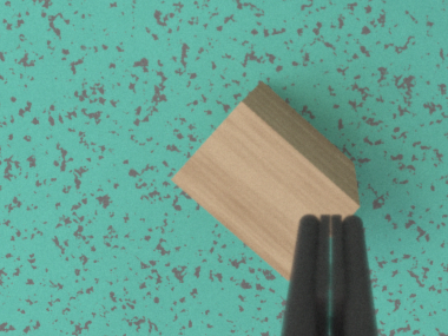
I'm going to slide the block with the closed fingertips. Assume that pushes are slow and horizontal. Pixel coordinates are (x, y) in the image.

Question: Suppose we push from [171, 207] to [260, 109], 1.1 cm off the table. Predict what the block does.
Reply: It slides, and turns clockwise by about 60° (seen from above).
